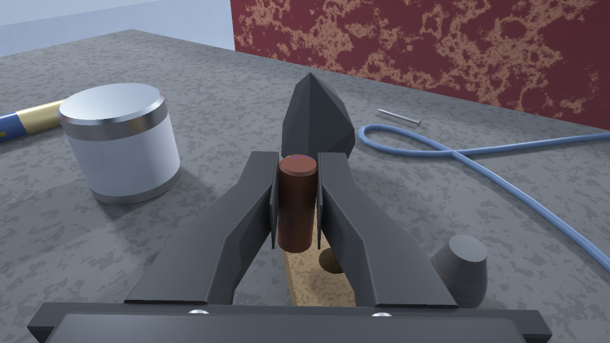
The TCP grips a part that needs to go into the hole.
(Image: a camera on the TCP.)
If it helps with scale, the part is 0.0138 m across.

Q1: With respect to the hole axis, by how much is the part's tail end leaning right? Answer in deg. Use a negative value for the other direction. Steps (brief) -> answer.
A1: Bottom at [294, 242]
30 mm back along its center line: [298, 180]
If it were straight, that would be at [294, 182]
The difference has a component of 3.4 px right
At about 2.83 px/mm, that's 3.4 / 2.83 = 1.2 mm
Its tail end leans asin(1.2 / 30) = 2° that way, so its bottom points left
Answer: 2
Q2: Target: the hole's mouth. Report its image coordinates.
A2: [335, 260]
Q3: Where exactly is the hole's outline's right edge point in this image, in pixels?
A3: [352, 261]
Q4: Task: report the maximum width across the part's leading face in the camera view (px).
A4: 29 px
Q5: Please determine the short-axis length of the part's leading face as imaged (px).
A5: 21 px
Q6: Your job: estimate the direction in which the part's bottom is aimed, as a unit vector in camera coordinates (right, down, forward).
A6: [-0.06, 0.84, 0.54]
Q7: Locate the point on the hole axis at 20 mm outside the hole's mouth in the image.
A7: [338, 225]
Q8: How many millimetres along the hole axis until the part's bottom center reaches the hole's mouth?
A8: 10.8 mm
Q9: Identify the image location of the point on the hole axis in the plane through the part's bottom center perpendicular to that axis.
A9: [337, 242]
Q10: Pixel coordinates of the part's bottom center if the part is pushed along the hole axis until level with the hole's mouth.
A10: [294, 260]
